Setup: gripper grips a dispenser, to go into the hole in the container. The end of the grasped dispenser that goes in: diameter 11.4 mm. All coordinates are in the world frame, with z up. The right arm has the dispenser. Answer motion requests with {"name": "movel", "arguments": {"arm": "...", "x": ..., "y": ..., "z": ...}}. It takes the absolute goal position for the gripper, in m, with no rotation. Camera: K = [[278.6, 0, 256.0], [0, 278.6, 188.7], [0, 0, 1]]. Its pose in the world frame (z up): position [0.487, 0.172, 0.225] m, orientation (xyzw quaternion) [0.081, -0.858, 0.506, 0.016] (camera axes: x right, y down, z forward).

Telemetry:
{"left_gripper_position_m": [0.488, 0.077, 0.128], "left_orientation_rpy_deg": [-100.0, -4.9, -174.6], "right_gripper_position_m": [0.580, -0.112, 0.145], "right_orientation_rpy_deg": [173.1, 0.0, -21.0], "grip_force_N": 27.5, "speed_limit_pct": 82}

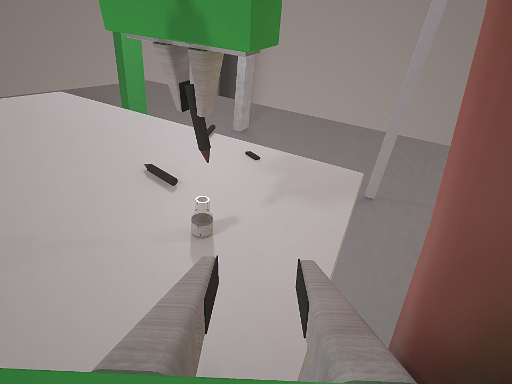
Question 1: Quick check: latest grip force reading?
27.5 N
